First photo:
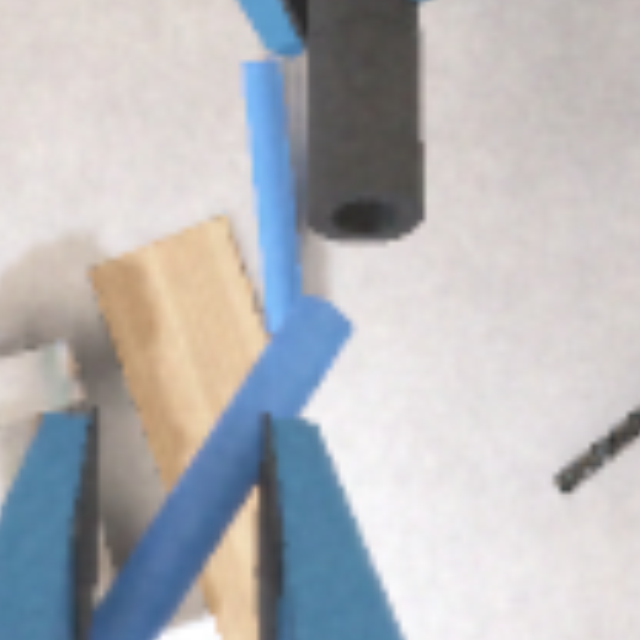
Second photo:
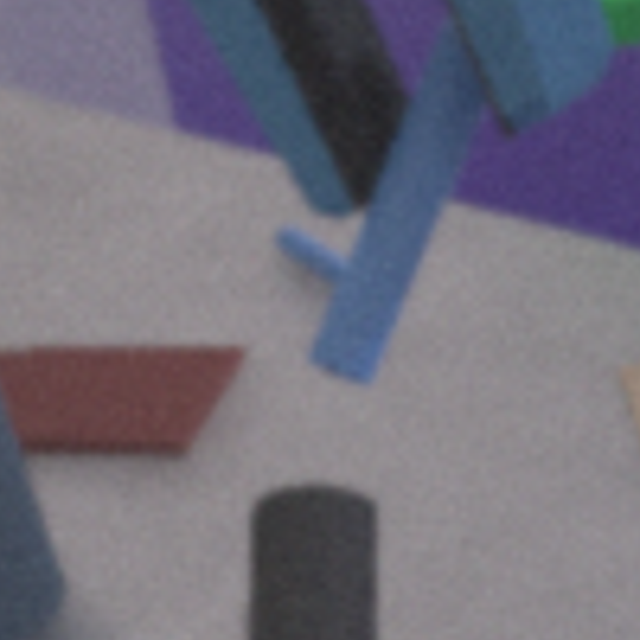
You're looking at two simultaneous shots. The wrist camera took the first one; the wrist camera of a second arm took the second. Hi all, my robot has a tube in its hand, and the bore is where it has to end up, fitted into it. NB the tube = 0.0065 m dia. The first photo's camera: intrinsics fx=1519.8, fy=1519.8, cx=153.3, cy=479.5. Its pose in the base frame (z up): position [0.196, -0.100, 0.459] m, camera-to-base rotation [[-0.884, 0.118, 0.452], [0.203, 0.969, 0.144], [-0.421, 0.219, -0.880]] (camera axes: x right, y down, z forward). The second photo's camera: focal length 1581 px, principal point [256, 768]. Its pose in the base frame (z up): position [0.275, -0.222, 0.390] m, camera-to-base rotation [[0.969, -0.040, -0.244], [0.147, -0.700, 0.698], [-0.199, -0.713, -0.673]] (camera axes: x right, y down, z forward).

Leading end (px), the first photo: [324, 316]
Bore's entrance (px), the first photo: [365, 217]
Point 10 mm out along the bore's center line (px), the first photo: [366, 306]
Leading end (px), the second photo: [338, 372]
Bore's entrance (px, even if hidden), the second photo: [315, 512]
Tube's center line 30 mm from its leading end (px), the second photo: [464, 65]
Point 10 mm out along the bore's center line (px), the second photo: [317, 418]
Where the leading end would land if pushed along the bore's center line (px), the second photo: [336, 490]
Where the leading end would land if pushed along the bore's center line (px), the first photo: [324, 205]
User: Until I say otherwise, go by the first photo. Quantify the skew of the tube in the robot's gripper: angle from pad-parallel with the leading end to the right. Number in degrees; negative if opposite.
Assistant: +30.0
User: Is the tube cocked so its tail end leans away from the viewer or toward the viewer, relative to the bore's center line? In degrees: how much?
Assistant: Toward, 5.6°
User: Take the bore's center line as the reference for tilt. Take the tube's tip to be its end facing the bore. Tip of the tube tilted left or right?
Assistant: Right
